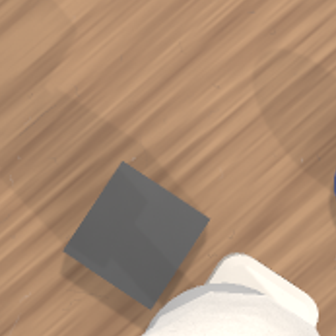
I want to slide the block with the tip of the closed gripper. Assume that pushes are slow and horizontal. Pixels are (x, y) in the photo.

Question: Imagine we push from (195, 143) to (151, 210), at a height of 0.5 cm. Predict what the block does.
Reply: It slides along with almost no turn.
